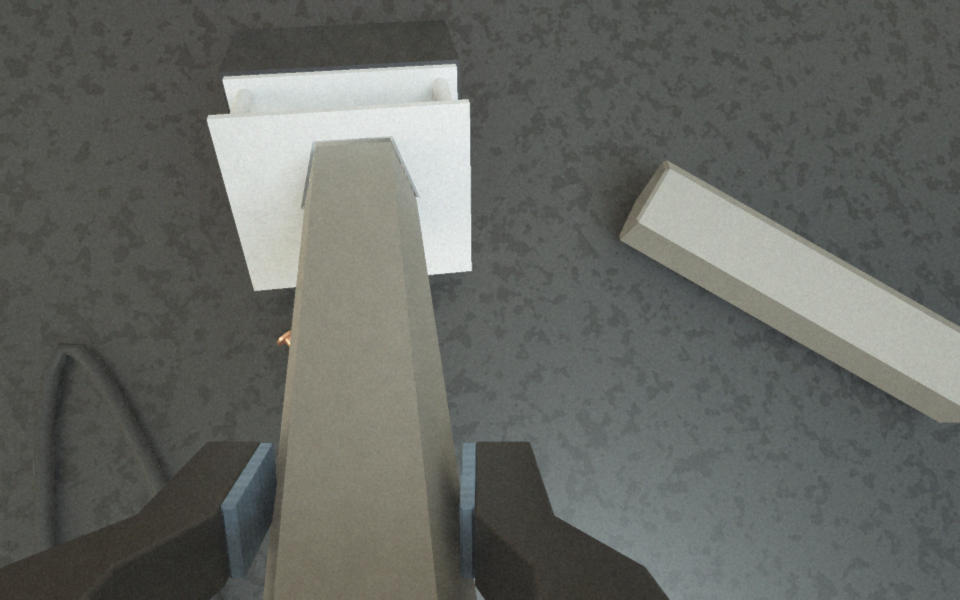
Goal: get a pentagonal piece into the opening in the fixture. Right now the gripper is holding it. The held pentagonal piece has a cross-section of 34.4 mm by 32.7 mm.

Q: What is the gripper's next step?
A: It's lined up and straight, so slide it straight in.
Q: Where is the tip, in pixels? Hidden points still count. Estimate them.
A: (358, 187)
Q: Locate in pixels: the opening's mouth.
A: (359, 186)
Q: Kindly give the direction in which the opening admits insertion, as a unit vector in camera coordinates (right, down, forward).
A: [-0.15, -0.62, 0.77]
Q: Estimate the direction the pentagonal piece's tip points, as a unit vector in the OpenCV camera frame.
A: [-0.15, -0.62, 0.77]
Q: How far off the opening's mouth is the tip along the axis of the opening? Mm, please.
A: 0 mm
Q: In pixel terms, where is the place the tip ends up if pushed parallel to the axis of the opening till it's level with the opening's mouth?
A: (358, 186)
